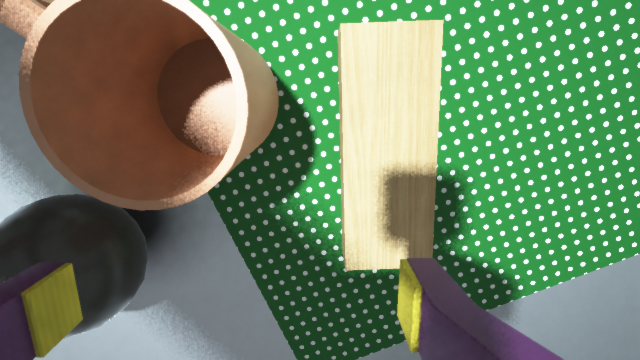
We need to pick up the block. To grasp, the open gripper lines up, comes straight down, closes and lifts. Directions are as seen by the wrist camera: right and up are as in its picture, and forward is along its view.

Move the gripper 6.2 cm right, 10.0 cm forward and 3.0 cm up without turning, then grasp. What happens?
It's held firmly, and lifts cleanly.
